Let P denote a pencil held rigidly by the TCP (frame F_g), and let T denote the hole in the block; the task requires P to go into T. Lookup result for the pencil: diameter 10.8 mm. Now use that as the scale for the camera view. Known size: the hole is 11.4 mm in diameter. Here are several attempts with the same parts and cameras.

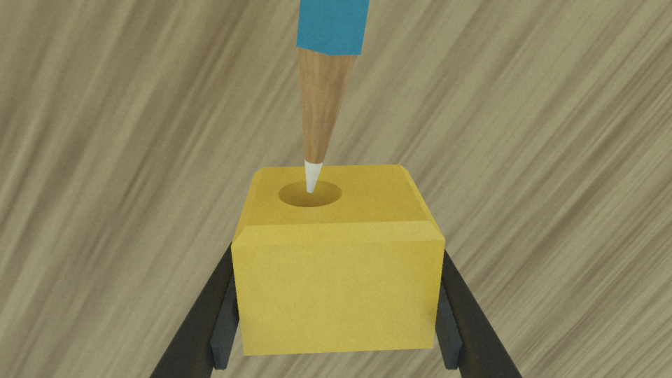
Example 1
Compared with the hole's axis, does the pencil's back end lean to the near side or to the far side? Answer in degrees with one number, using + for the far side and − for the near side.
-6
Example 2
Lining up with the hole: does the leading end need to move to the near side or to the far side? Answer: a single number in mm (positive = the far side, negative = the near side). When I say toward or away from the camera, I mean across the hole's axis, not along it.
-0.2
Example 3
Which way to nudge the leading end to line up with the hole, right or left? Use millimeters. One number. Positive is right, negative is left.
0.0
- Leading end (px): x=310, y=191
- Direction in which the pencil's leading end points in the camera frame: [-0.14, 0.86, 0.49]

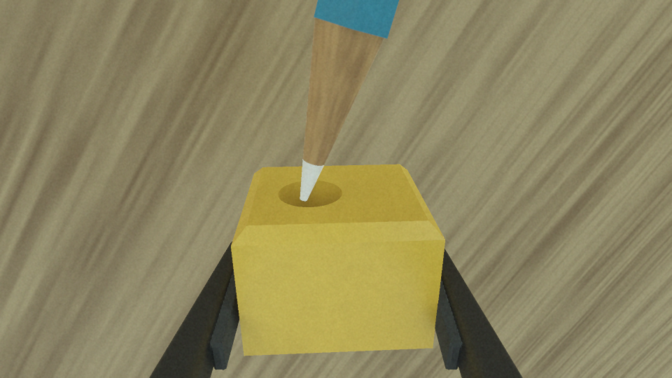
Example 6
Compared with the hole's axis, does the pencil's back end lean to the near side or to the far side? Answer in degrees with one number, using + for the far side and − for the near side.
0
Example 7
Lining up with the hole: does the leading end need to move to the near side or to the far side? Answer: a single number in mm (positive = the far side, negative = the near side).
11.3
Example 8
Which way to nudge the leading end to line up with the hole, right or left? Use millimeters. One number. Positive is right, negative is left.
1.1
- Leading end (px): x=303, y=199
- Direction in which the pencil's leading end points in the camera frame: [-0.27, 0.89, 0.38]

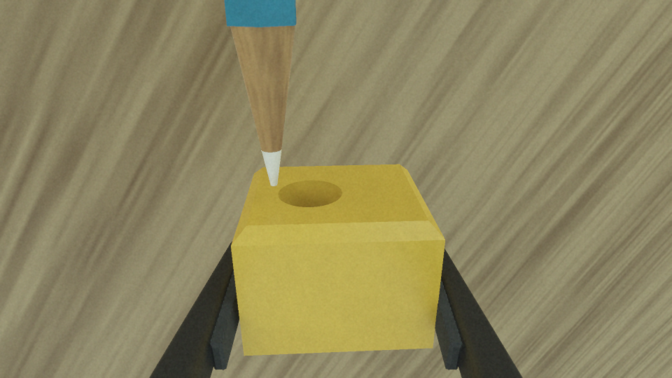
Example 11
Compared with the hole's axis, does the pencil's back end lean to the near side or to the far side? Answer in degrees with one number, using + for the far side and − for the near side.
0
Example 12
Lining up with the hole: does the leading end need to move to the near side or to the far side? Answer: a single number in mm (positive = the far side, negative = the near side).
2.7
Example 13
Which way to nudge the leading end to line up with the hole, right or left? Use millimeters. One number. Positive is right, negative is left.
6.1
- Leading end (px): x=274, y=184
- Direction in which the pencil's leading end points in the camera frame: [0.00, 0.91, 0.41]

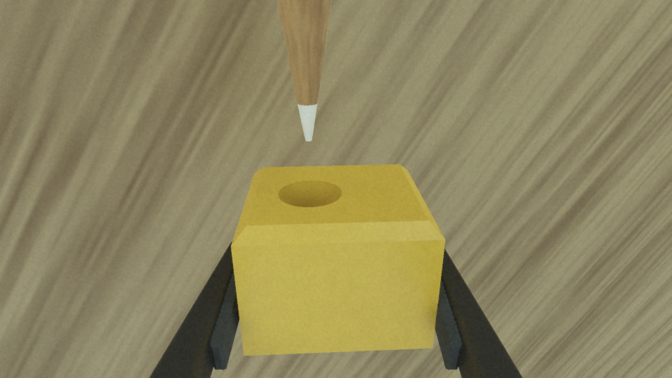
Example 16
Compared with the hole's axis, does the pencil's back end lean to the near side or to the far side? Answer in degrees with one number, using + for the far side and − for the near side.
0
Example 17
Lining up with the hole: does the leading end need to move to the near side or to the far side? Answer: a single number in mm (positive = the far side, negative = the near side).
0.0
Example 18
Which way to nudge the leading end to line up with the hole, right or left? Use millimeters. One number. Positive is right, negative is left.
0.0
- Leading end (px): x=308, y=140
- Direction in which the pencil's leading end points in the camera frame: [0.00, 0.91, 0.41]

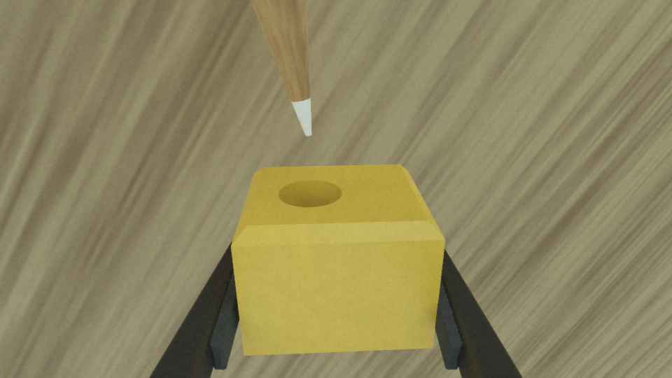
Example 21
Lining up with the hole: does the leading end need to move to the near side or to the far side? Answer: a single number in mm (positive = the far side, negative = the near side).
-1.7
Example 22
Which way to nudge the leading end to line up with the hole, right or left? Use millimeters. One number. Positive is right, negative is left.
0.0
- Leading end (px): x=308, y=135
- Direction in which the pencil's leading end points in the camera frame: [0.18, 0.89, 0.41]

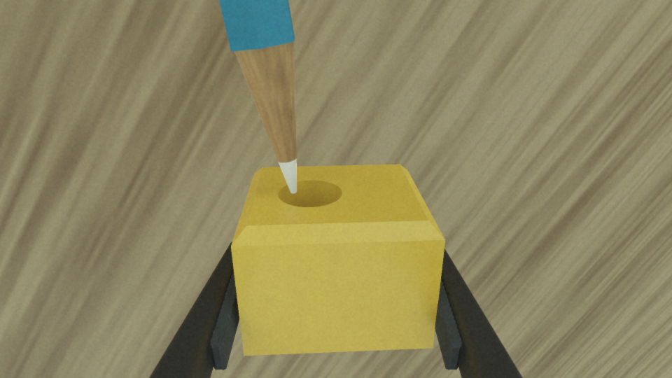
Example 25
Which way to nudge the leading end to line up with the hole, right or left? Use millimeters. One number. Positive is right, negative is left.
2.9
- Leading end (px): x=293, y=192
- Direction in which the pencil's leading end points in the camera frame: [0.14, 0.90, 0.41]

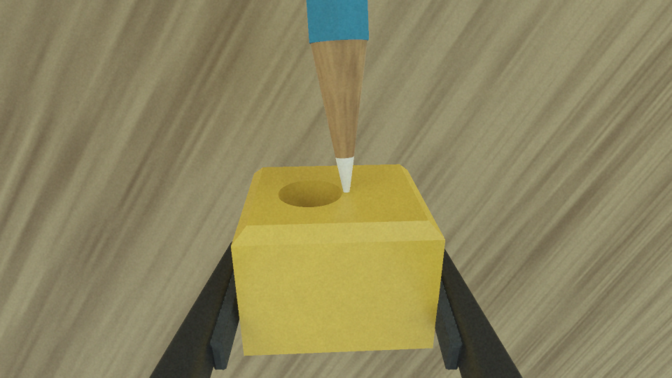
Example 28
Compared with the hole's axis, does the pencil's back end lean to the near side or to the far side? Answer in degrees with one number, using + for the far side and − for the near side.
10
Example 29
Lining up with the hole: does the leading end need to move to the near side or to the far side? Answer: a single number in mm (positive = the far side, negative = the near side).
0.2
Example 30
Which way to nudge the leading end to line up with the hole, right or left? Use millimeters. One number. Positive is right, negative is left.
-6.4
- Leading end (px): x=346, y=191
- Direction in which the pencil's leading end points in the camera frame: [0.06, 0.97, 0.25]

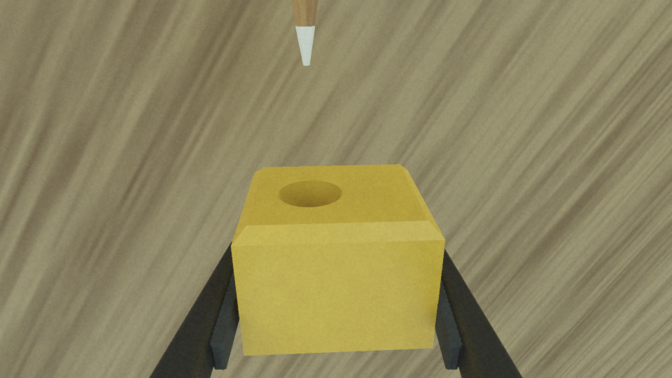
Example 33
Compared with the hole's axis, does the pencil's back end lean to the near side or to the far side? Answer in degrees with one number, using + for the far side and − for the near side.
0
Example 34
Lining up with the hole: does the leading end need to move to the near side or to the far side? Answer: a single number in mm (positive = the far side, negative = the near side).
-6.4
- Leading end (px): x=306, y=65
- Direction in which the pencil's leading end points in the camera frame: [0.00, 0.91, 0.41]
